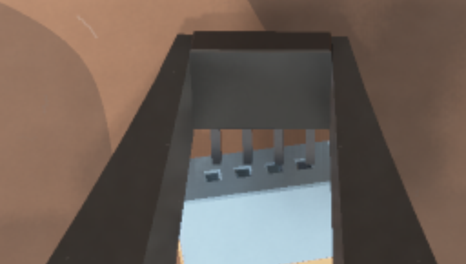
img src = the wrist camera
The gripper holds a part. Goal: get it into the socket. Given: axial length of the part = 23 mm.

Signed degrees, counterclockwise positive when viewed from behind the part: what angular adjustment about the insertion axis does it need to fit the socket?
+12.8
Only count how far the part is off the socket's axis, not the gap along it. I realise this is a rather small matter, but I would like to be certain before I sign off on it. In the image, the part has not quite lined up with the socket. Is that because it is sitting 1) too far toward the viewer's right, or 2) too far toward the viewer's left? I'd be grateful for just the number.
1
